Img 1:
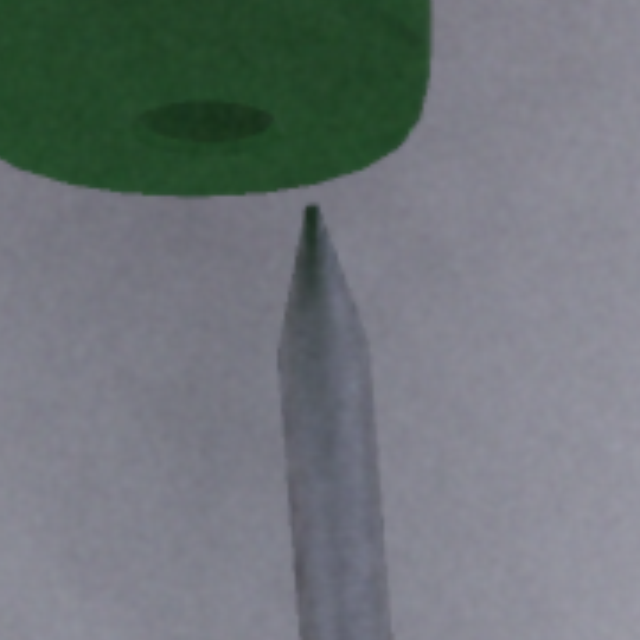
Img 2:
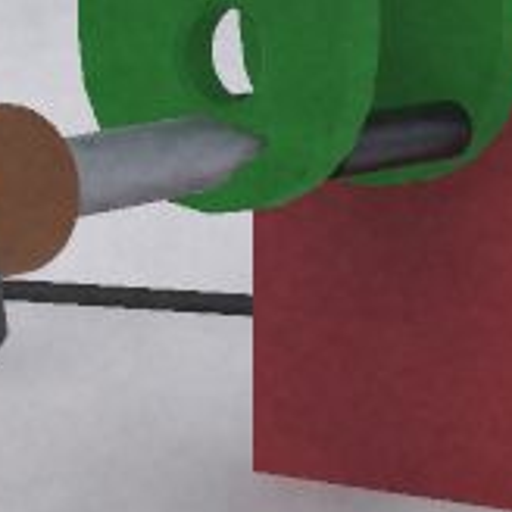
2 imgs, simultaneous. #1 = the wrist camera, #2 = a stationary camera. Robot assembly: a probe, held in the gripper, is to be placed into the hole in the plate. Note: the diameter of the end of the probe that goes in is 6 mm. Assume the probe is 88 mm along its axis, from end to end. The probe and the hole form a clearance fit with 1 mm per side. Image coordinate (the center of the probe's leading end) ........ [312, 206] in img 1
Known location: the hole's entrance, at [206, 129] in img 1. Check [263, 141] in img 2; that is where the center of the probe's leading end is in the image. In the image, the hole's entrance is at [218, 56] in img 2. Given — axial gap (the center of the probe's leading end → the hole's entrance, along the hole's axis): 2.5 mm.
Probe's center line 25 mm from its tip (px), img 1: [343, 605]
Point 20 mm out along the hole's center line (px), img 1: [207, 468]
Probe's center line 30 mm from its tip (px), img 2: [40, 183]
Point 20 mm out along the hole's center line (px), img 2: [57, 75]
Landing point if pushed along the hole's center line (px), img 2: [283, 138]
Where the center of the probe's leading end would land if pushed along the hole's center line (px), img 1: [312, 164]
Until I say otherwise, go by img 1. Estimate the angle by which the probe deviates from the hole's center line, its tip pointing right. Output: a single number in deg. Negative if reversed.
-5
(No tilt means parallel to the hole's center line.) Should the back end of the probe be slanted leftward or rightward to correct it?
It should be slanted leftward.
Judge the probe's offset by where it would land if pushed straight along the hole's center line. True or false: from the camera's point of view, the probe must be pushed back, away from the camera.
False
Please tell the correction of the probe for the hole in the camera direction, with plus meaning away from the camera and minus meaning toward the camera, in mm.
-6.2 mm
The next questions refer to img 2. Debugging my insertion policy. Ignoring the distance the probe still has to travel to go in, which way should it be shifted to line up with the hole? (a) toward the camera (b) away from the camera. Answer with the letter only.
b
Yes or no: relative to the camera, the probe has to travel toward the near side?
No
